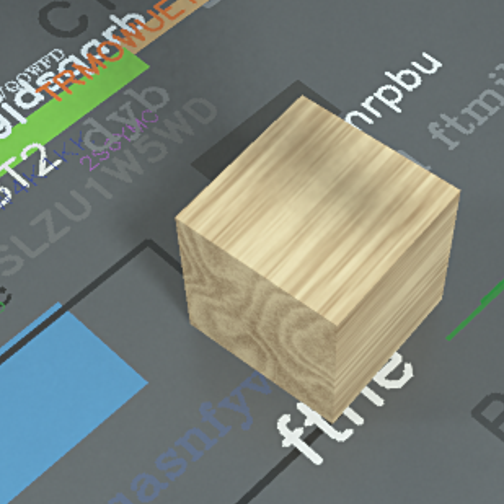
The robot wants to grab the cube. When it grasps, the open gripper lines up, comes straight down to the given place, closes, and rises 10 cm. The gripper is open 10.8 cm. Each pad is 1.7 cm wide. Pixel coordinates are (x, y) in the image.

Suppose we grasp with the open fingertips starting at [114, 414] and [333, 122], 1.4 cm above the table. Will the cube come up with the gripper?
Yes
